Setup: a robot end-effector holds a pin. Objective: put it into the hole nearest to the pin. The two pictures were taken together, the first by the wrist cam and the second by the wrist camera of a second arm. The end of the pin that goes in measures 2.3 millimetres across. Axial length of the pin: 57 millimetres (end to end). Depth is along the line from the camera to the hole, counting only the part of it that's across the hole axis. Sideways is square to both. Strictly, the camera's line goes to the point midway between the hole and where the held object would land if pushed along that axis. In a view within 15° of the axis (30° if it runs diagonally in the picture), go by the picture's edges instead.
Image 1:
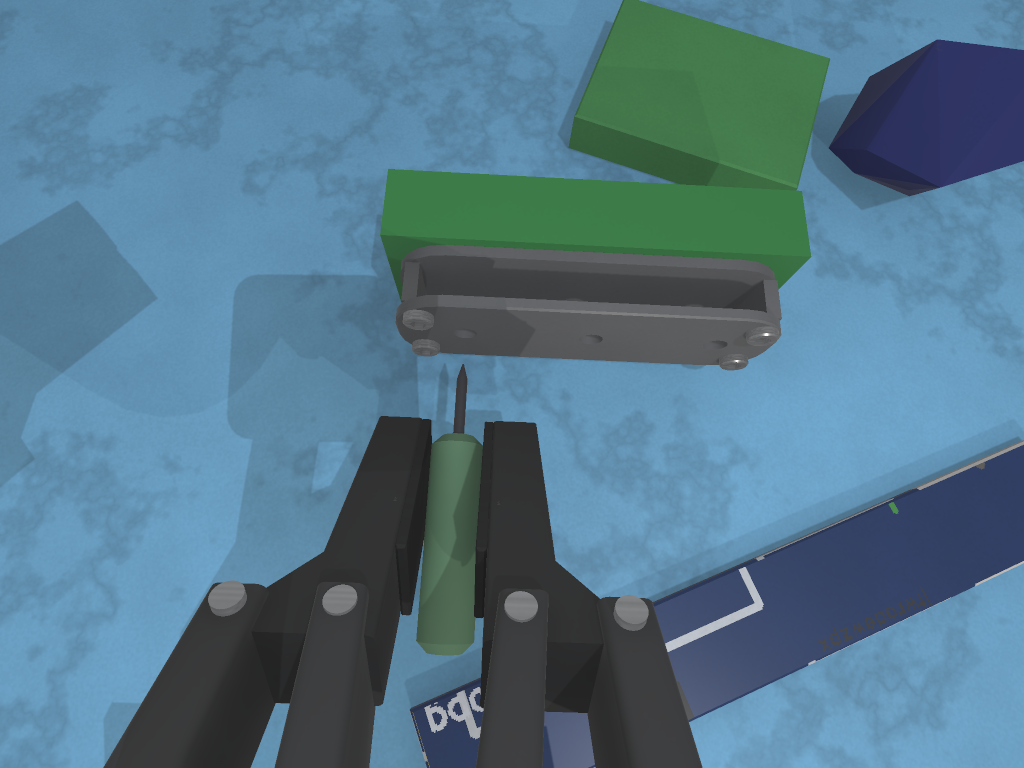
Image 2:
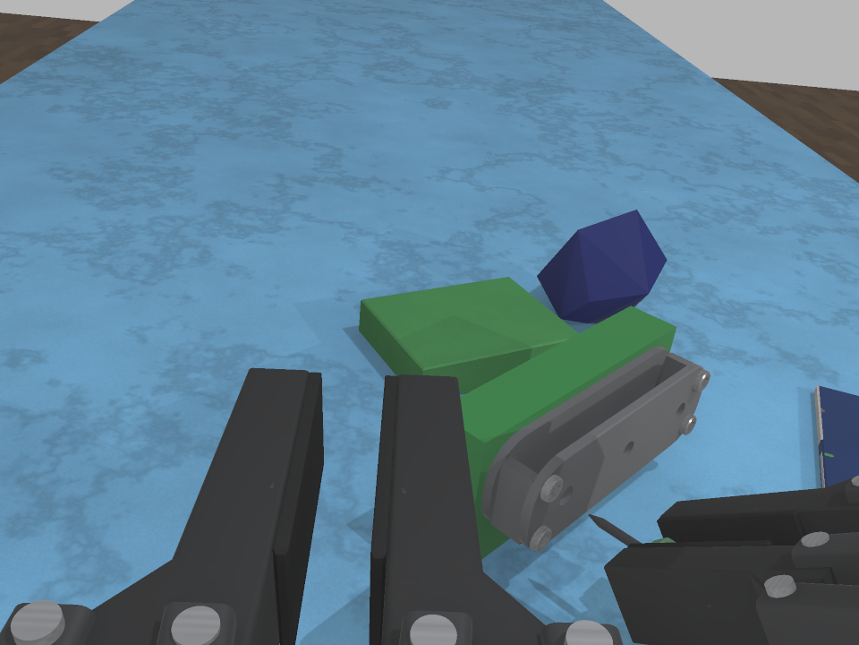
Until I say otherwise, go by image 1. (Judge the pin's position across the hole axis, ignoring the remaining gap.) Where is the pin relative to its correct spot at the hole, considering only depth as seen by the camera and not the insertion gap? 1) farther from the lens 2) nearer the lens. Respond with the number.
1

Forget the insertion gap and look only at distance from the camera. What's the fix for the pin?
Move it toward the camera.
